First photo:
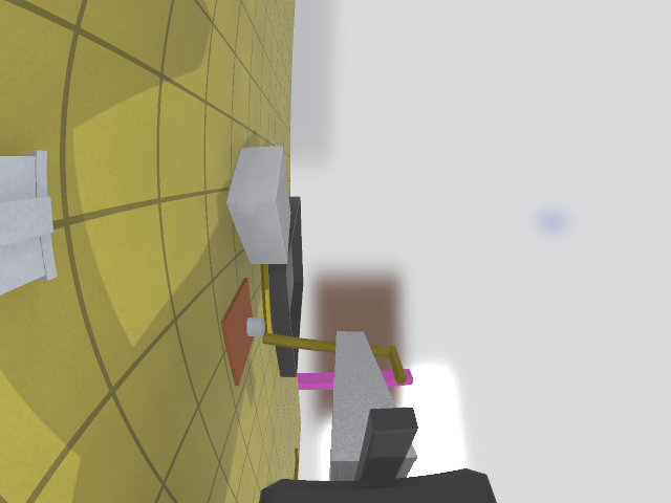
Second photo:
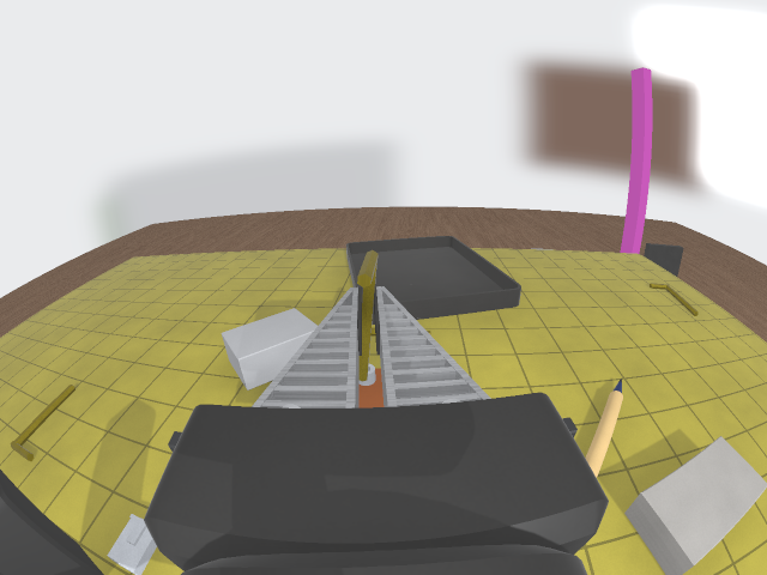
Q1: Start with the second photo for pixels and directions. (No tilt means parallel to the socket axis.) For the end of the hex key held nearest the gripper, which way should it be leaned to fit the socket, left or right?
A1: left
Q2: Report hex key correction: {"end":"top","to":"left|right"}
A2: {"end":"top","to":"left"}
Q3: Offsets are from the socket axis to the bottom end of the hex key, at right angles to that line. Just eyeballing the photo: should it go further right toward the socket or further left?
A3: It should go further right.
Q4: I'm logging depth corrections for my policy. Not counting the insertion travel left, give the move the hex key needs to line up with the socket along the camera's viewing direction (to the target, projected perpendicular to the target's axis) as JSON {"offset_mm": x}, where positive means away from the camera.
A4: {"offset_mm": 11.3}
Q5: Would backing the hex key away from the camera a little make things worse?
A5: No
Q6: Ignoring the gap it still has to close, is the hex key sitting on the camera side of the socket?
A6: Yes
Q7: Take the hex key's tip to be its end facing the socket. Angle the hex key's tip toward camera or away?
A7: toward
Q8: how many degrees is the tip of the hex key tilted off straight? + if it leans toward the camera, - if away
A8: -3°
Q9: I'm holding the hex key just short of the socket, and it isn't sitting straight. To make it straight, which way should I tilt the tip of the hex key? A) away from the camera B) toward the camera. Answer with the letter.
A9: B
